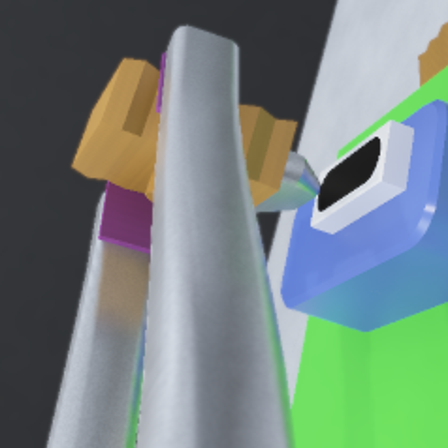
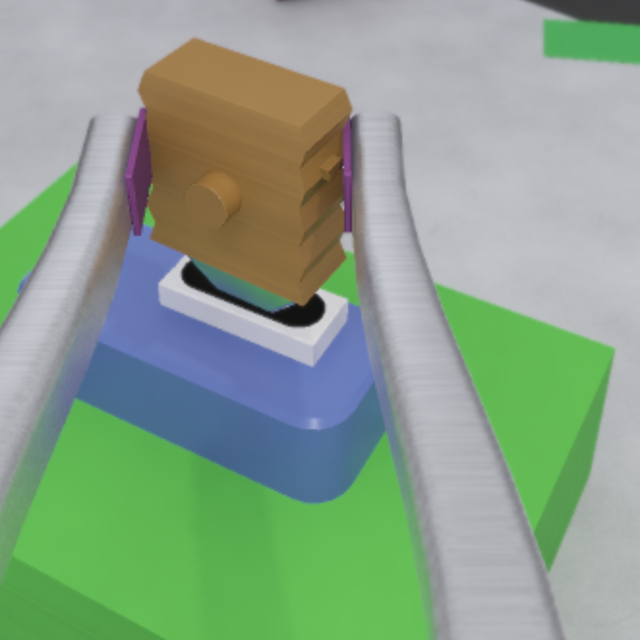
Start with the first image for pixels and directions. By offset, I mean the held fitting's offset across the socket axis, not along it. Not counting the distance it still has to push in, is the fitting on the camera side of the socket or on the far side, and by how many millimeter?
On the camera side, 9 mm.
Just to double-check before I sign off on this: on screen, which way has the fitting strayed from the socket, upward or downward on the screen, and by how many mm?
Downward, 6 mm
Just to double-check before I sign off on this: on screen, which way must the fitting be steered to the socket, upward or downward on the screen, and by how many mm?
Upward, 6 mm
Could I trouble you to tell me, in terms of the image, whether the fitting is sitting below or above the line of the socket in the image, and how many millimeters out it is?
Below, 6 mm
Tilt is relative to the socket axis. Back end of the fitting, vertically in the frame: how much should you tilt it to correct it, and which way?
2°, down
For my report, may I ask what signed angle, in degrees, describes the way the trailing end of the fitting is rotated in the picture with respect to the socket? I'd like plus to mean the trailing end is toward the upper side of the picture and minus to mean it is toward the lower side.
+2°
